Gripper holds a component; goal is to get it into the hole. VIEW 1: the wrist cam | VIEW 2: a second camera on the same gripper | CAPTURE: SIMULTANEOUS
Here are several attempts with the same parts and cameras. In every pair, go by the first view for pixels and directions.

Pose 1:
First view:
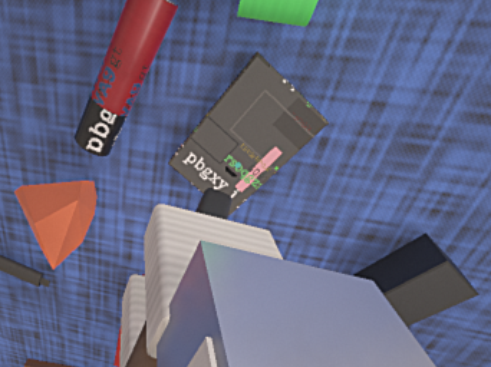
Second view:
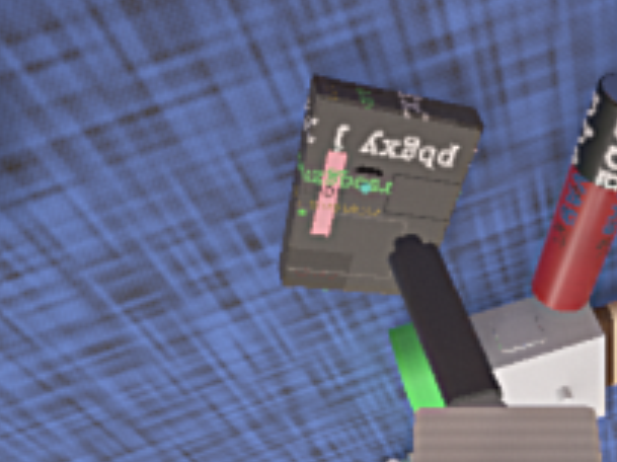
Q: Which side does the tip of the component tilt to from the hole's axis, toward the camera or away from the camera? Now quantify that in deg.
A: away, 2°
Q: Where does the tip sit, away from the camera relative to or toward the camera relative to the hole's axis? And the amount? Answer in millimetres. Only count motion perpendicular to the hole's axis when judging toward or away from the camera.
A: 0 mm
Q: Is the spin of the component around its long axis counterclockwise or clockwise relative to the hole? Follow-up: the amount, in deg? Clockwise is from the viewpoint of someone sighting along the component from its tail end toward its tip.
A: counterclockwise, 20°
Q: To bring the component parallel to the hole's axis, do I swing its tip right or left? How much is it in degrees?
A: left, 3°

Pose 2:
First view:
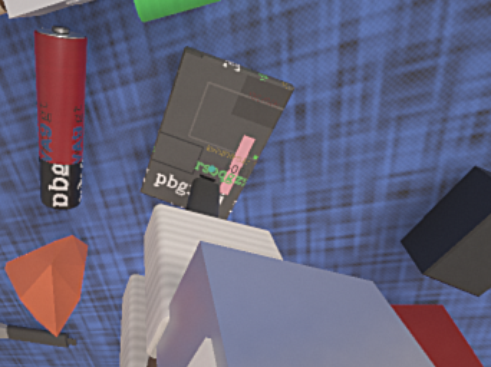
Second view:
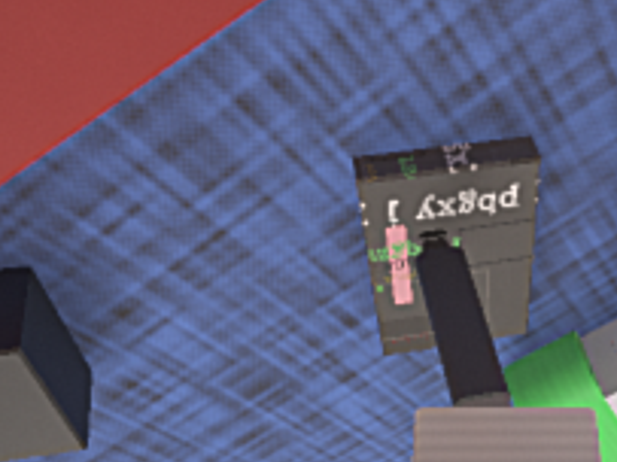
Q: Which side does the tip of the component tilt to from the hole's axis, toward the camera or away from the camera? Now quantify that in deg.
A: 0°
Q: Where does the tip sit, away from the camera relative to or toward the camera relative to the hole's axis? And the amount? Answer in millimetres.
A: 0 mm
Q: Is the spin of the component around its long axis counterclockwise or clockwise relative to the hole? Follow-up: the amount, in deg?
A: 0°
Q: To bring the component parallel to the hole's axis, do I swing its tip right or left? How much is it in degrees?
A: 0°

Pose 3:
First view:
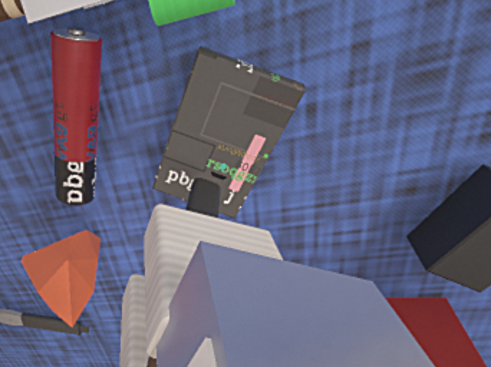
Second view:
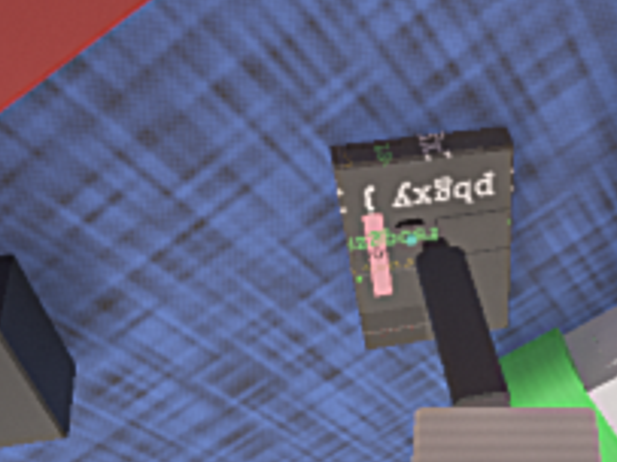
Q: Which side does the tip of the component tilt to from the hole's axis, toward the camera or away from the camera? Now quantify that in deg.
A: away, 3°
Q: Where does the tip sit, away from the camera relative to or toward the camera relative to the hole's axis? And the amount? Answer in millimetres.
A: toward, 1 mm
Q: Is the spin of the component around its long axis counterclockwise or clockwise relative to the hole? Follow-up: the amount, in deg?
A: 0°
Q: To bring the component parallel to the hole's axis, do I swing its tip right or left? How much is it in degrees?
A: right, 1°

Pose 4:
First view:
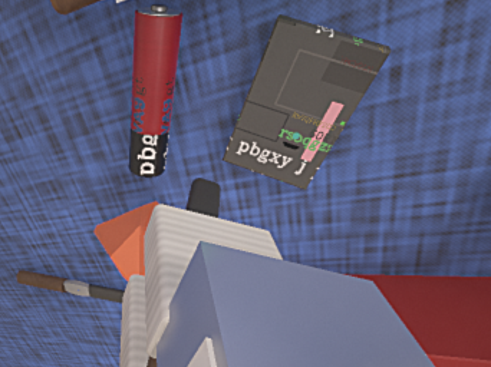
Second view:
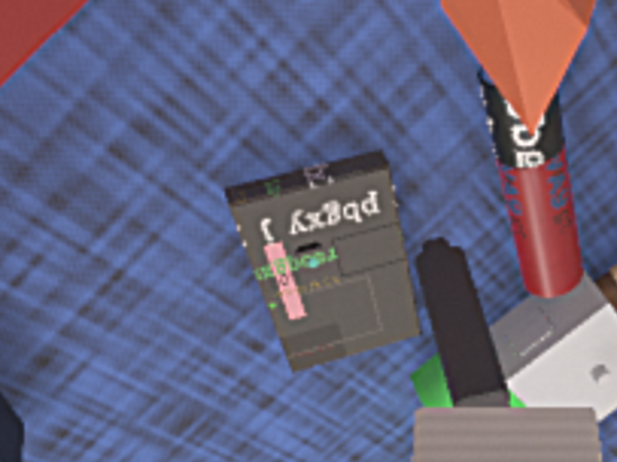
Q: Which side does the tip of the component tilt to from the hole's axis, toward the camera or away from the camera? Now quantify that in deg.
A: away, 7°
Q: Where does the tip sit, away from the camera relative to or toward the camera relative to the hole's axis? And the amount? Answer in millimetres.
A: away, 7 mm
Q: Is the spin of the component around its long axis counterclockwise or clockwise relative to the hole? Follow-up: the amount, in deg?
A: 0°
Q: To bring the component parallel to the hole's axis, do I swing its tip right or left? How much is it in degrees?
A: right, 8°

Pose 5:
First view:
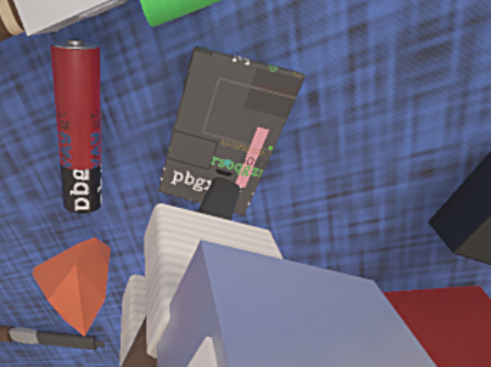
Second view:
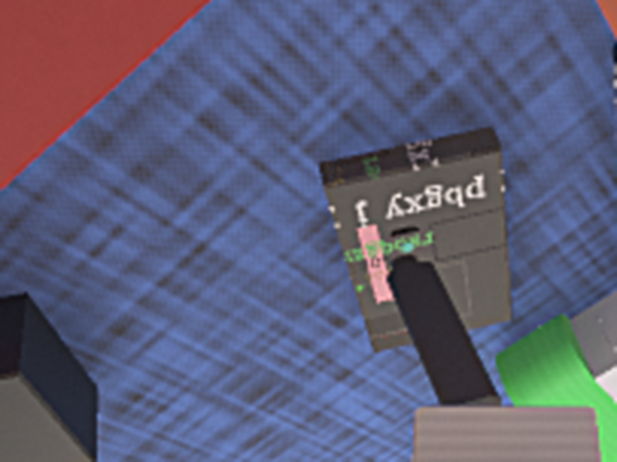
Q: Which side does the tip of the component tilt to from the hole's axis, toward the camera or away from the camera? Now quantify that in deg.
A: 0°
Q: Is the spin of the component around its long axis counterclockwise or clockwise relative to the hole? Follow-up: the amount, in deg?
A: clockwise, 5°
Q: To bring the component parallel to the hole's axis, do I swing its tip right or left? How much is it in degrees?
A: left, 6°

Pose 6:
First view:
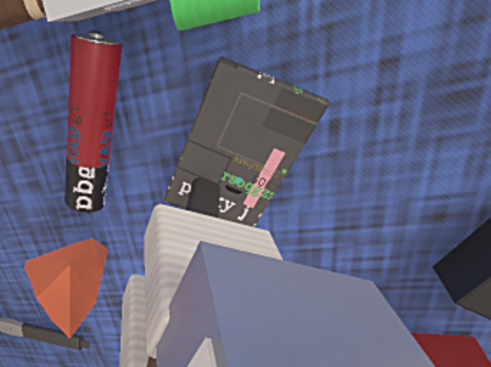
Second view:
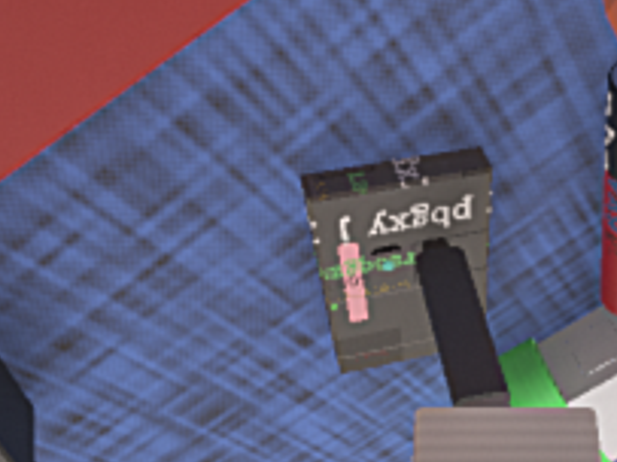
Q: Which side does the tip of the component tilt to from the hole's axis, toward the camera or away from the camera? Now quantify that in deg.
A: toward, 1°
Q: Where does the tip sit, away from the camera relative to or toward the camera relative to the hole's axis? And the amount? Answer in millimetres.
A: toward, 1 mm
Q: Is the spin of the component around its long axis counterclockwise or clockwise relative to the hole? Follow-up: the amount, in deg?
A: counterclockwise, 1°
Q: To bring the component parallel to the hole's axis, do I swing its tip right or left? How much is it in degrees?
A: right, 5°
